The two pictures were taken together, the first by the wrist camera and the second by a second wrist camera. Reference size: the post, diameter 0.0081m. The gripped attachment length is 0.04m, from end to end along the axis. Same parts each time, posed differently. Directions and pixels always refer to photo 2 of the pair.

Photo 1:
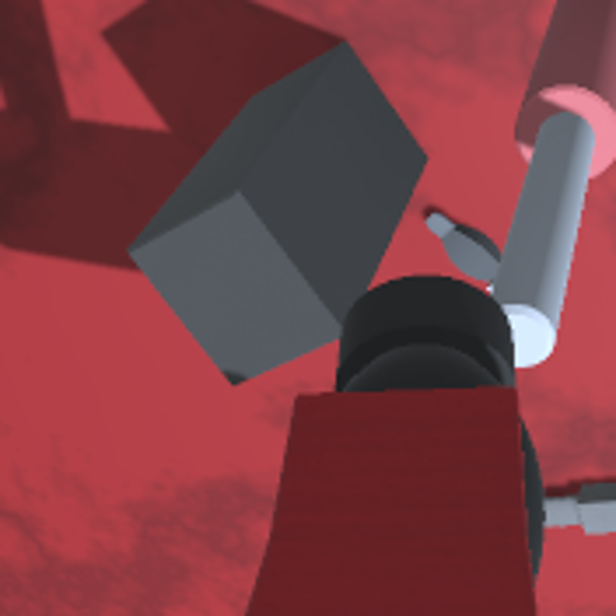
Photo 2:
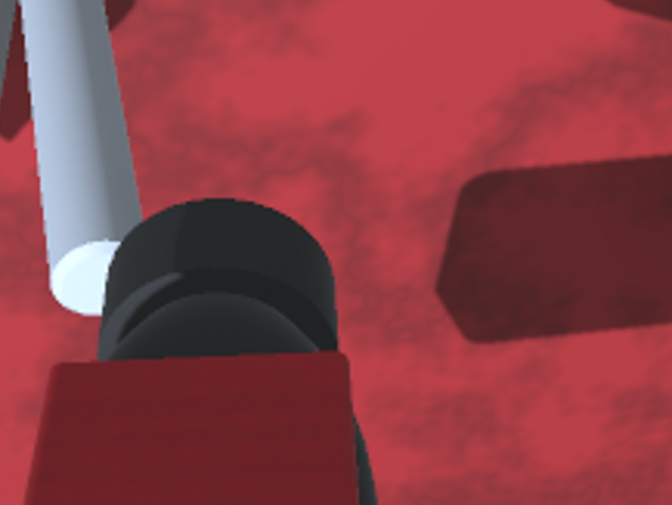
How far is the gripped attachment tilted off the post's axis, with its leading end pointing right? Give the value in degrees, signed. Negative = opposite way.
10

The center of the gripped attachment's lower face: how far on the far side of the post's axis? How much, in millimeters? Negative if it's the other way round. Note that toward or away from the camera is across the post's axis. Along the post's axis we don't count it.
1.0

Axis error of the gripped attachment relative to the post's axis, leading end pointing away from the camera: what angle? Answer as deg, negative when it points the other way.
7
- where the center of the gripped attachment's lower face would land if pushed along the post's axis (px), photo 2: (216, 270)
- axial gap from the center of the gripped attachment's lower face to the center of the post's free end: 2.0 mm

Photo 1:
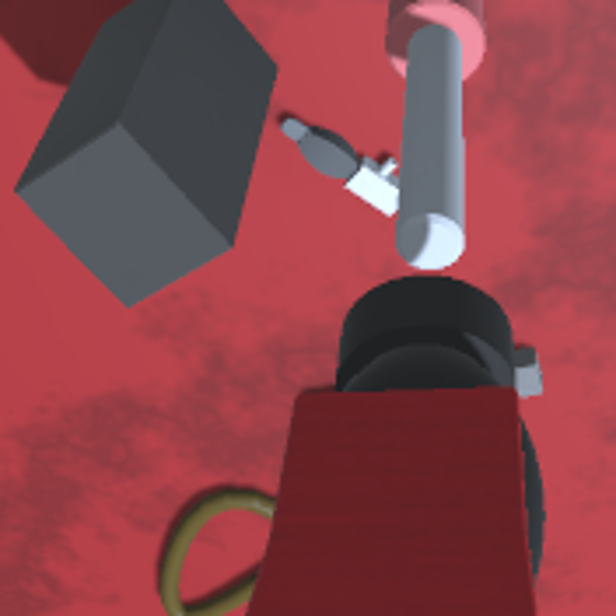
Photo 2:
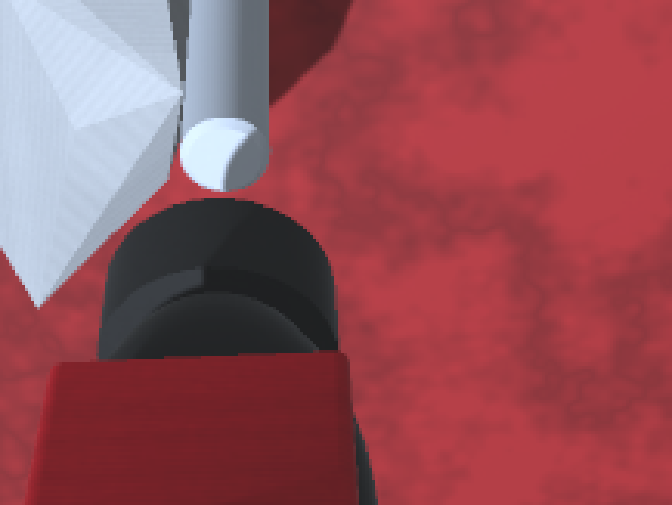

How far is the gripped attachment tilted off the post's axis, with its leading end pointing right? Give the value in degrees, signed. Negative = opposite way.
0

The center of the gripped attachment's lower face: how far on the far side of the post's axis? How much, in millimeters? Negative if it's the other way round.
0.0

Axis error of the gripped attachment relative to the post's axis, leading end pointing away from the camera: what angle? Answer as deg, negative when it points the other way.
0
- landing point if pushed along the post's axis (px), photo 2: (224, 159)
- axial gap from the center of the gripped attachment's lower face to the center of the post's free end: 17.3 mm

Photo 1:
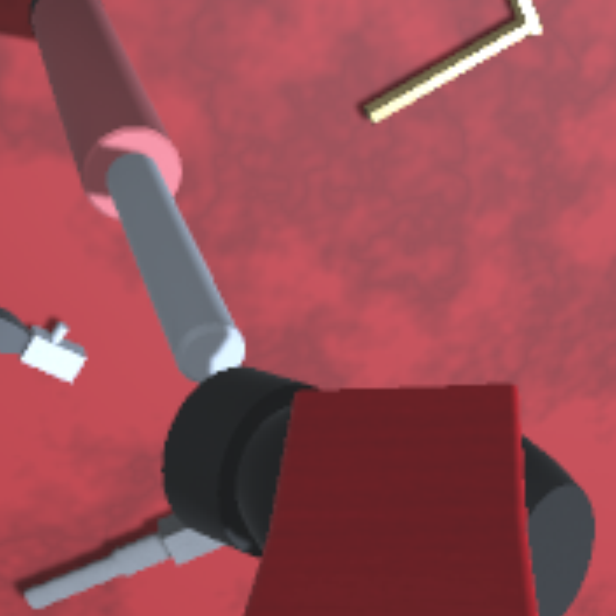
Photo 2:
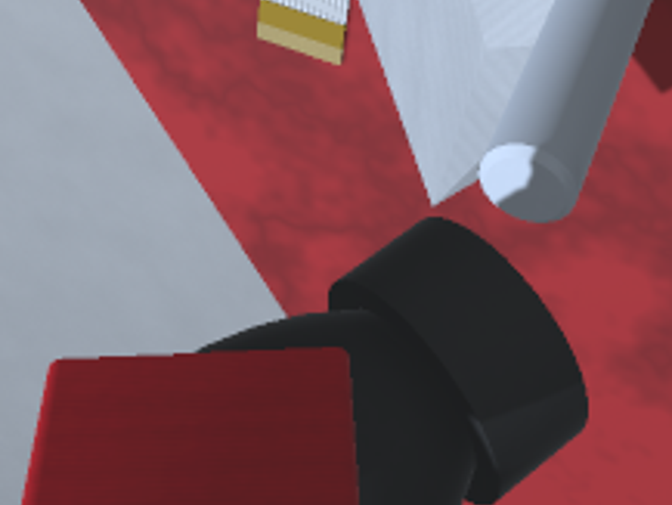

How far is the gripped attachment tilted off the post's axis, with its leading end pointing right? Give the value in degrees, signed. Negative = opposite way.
27

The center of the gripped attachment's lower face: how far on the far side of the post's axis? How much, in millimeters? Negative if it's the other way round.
-2.0

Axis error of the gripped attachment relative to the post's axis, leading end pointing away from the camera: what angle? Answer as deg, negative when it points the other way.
-17
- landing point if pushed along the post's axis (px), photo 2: (554, 183)
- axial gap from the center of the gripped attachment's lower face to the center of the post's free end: 15.6 mm

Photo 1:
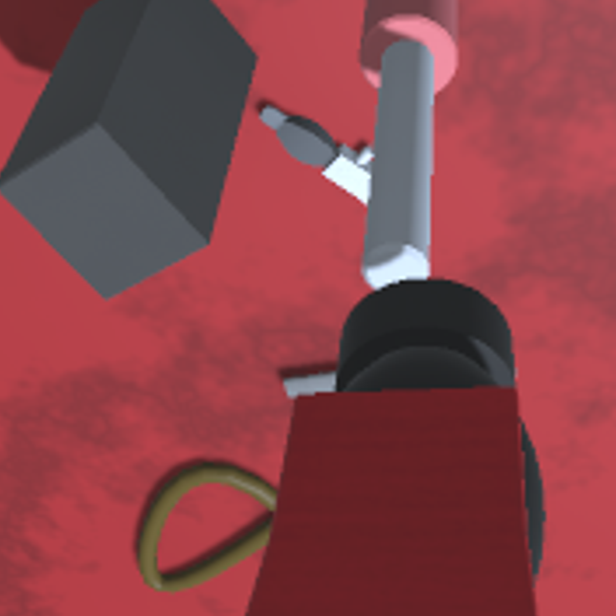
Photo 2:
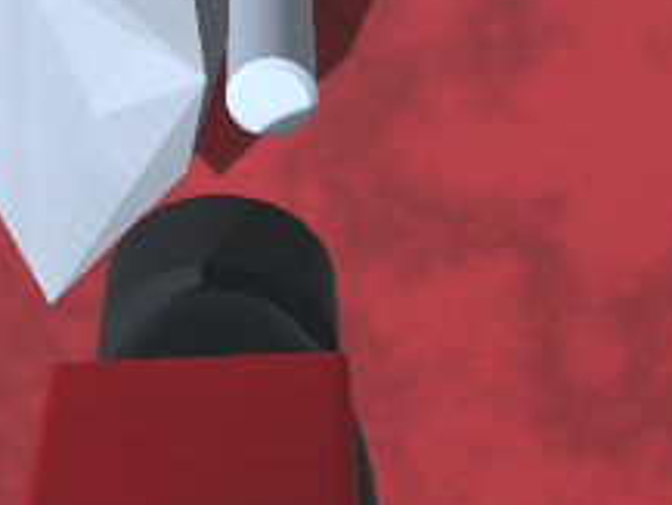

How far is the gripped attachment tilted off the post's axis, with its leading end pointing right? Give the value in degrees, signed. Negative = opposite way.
0

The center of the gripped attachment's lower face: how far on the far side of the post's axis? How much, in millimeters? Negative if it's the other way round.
5.4

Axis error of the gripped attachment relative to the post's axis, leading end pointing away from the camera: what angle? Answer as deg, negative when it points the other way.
-3
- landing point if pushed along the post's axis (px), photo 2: (225, 153)
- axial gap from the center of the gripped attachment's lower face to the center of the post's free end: 18.5 mm

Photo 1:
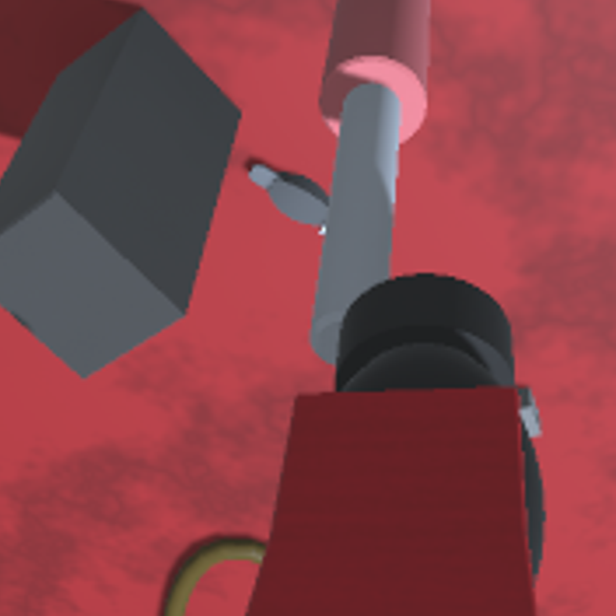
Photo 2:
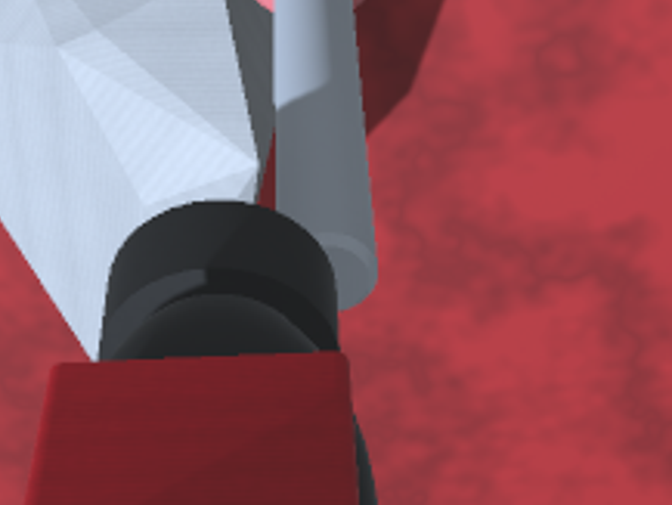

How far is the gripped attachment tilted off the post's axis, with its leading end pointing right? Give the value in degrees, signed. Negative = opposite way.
0

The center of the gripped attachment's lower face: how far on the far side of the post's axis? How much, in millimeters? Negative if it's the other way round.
0.9

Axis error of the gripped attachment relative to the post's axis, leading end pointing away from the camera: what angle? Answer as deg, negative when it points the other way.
0
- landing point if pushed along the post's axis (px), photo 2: (222, 288)
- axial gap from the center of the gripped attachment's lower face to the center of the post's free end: 0.2 mm

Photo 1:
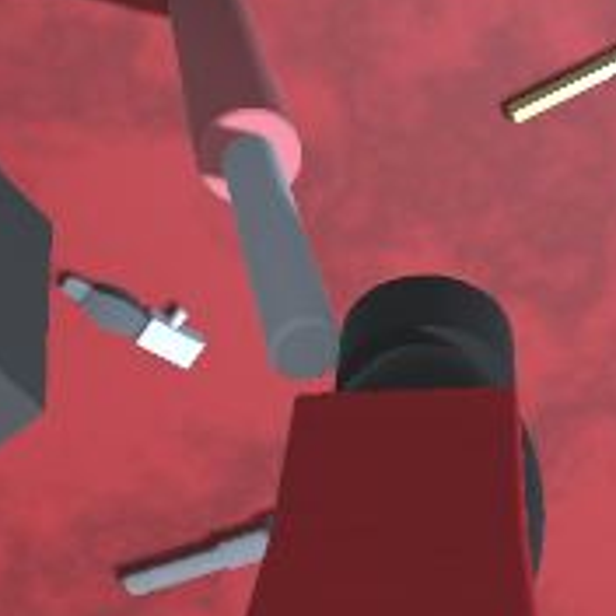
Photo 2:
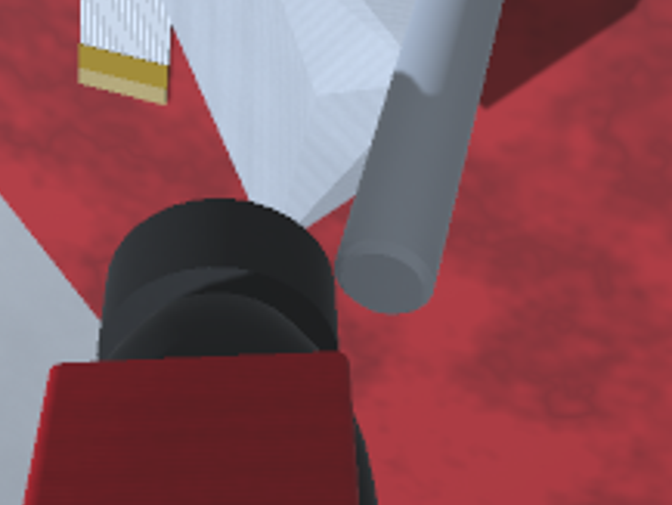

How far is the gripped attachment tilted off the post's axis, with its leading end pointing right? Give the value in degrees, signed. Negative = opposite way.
-13

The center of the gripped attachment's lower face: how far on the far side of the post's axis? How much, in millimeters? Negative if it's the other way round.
3.7

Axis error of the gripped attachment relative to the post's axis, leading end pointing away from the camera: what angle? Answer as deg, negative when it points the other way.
11
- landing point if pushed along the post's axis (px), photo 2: (229, 264)
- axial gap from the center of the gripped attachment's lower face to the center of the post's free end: 2.7 mm
